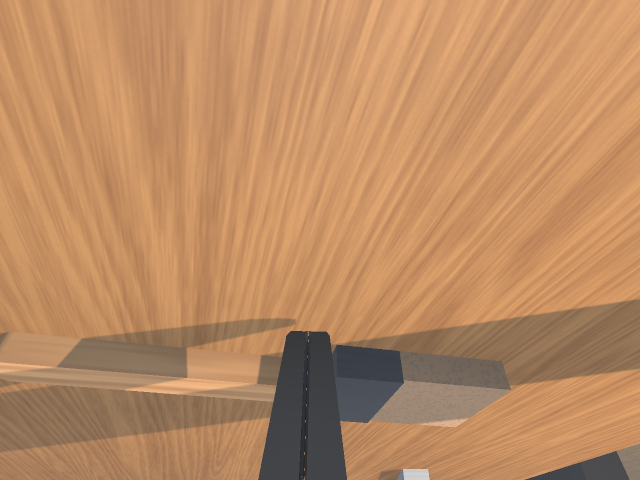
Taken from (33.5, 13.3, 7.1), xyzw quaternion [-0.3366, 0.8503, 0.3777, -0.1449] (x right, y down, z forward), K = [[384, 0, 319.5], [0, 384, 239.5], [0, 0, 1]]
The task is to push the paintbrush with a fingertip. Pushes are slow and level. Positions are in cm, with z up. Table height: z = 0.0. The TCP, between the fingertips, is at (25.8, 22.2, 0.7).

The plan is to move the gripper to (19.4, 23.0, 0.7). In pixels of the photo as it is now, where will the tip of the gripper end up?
(406, 389)

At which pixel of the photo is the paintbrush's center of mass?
(310, 383)

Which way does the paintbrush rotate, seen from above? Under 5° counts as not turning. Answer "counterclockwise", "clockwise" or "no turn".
clockwise

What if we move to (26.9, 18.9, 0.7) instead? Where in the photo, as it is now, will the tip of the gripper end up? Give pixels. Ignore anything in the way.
(359, 277)

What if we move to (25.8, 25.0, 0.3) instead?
(261, 350)
